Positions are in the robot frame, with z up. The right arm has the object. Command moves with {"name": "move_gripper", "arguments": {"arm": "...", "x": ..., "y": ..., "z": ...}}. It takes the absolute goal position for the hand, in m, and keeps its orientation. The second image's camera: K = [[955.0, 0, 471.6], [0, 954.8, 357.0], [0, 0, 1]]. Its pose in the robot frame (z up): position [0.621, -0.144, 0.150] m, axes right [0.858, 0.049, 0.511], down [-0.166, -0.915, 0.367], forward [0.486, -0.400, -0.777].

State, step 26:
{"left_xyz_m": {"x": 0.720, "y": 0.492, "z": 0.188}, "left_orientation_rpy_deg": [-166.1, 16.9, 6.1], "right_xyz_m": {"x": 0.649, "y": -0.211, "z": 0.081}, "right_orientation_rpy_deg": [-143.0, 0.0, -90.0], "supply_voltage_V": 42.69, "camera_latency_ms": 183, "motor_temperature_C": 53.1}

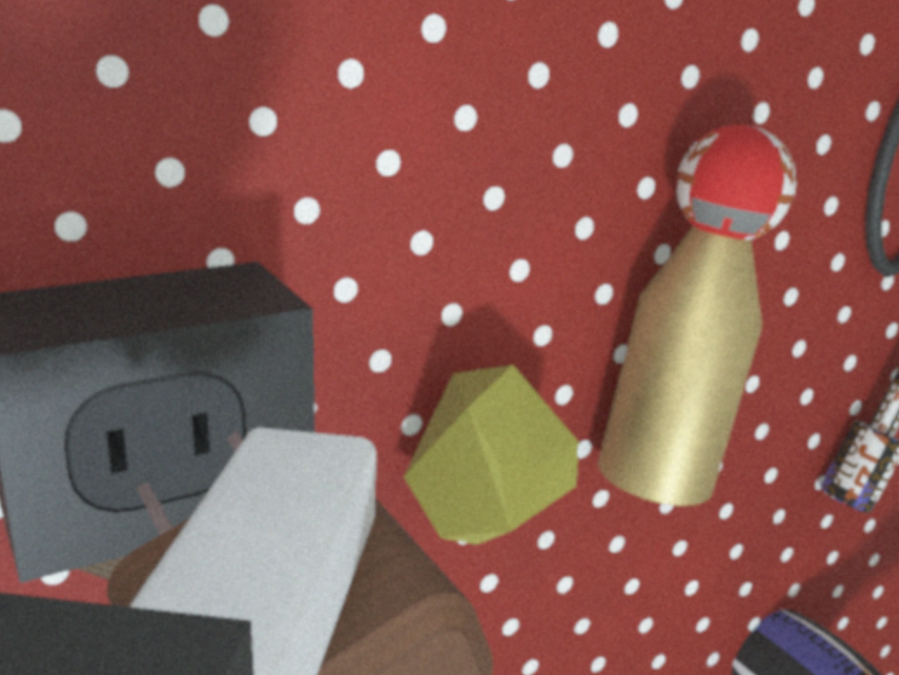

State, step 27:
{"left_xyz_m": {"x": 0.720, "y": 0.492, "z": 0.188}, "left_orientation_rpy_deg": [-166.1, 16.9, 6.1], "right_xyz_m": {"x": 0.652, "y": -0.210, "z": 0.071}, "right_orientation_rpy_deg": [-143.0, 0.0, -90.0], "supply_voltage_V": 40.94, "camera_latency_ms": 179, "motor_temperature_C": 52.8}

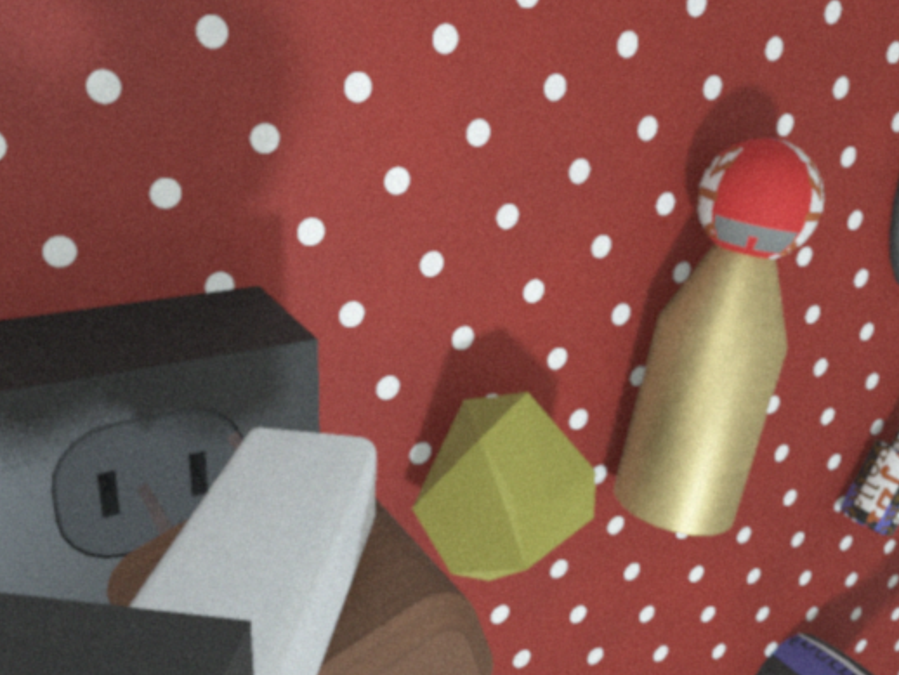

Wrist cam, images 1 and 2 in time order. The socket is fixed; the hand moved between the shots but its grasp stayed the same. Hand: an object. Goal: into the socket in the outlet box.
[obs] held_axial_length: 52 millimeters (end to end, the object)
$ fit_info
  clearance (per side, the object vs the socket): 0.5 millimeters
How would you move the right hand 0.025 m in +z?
{"name": "move_gripper", "arguments": {"arm": "right", "x": 0.652, "y": -0.210, "z": 0.096}}
